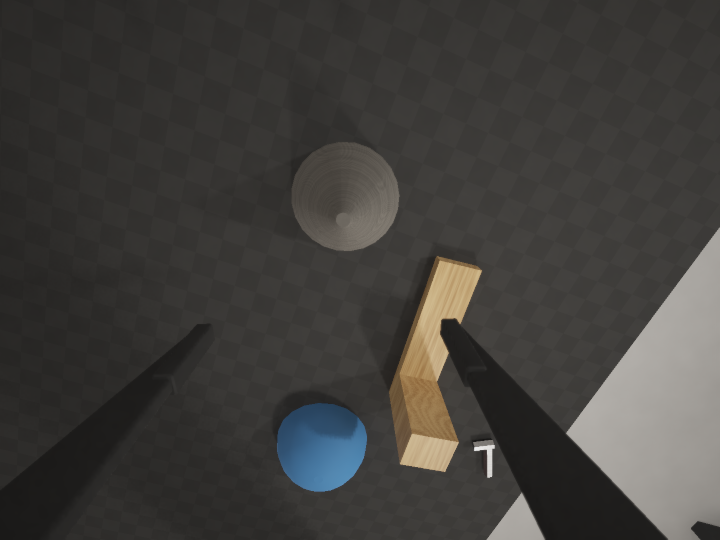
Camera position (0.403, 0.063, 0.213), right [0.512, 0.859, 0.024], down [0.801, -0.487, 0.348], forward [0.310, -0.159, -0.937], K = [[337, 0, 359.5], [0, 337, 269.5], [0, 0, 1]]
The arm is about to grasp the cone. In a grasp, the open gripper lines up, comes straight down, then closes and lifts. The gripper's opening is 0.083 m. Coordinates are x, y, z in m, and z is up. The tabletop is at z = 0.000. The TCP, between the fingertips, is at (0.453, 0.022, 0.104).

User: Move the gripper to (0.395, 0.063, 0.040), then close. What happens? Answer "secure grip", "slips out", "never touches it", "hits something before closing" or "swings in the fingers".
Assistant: never touches it

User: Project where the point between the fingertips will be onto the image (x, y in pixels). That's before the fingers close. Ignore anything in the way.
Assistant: (342, 127)

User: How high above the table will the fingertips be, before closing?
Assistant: 0.040 m

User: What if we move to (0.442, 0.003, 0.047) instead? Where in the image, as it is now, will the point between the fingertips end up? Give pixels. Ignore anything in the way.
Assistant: (292, 273)

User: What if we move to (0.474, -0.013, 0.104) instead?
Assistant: (280, 406)

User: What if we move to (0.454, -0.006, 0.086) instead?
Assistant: (276, 339)

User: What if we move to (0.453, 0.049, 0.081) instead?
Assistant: (386, 271)

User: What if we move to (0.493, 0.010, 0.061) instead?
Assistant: (354, 353)

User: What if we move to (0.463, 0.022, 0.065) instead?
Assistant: (344, 303)

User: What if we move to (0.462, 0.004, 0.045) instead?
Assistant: (315, 301)

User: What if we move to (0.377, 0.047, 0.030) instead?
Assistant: (296, 111)
